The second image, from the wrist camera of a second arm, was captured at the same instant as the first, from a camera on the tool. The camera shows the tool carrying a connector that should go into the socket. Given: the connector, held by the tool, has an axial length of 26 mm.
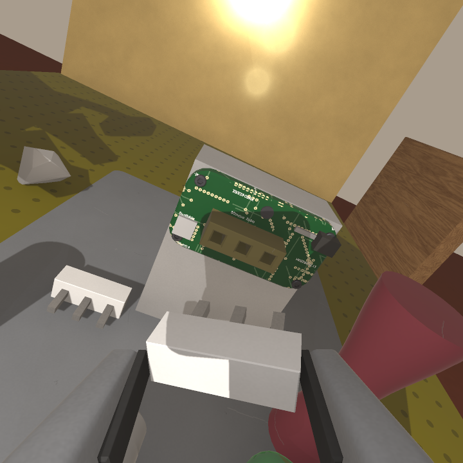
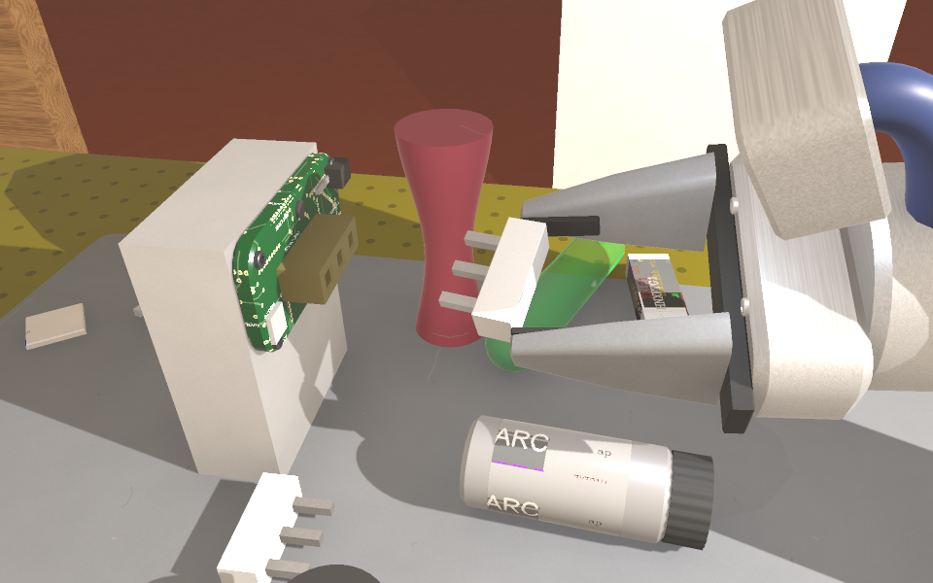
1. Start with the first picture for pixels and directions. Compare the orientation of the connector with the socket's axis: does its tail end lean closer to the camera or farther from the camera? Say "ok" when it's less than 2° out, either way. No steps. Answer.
Closer
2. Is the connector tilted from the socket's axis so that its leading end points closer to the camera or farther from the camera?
Farther
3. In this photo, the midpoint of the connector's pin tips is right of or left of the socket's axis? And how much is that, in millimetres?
0 mm
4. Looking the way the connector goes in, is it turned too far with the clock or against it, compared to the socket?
Against it
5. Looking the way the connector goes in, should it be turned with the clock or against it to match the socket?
With it
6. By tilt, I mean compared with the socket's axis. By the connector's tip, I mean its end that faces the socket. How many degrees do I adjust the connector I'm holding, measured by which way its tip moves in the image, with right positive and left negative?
-11°
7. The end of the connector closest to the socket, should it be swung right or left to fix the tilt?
It should be swung left.
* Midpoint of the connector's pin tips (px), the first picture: [240, 311]
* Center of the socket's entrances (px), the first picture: [242, 249]
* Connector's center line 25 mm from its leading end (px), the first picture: [219, 374]
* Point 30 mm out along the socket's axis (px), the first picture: [242, 294]
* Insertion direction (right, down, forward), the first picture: [0.04, -0.46, 0.89]
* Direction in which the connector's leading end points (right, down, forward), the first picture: [0.23, -0.37, 0.90]
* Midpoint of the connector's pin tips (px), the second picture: [454, 267]
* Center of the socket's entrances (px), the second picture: [341, 258]
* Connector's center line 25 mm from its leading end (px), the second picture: [528, 282]
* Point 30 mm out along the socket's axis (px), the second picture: [430, 264]
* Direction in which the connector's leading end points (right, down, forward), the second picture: [-0.93, -0.19, 0.32]
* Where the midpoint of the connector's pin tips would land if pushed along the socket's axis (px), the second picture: [340, 259]
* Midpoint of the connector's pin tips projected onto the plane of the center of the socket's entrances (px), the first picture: [241, 249]
